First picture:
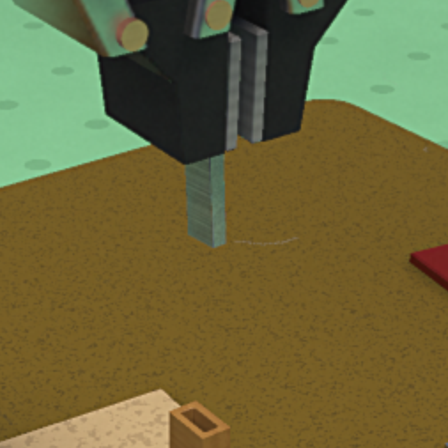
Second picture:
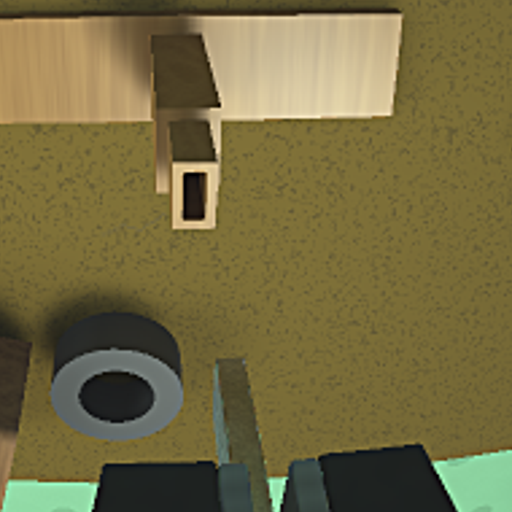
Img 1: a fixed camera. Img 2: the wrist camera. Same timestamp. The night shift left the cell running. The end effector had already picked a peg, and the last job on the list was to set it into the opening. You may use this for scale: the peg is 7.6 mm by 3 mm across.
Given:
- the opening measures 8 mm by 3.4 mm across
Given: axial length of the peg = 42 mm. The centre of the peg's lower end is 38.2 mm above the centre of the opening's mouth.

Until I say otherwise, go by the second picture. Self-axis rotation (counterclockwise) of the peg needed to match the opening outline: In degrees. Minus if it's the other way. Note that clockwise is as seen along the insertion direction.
0

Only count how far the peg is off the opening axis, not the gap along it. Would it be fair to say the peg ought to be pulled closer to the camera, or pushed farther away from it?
pulled

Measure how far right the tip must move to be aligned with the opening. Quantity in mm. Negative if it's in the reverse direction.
-0.8
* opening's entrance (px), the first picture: [199, 419]
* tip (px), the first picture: [206, 238]
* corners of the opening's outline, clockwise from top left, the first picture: [179, 412], [194, 406], [219, 426], [204, 432]
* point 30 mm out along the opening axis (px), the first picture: [200, 280]
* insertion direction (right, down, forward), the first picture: [0.02, 0.84, 0.54]
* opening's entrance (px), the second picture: [194, 196]
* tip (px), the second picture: [228, 386]
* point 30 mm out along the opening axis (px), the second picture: [213, 332]
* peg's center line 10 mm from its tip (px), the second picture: [238, 453]
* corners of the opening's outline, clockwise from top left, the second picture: [183, 172], [207, 172], [205, 219], [182, 220]
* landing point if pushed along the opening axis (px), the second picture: [200, 199]
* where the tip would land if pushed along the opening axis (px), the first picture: [205, 419]

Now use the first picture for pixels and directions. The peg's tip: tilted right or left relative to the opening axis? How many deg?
right, 2°

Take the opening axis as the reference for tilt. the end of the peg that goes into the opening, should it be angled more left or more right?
left
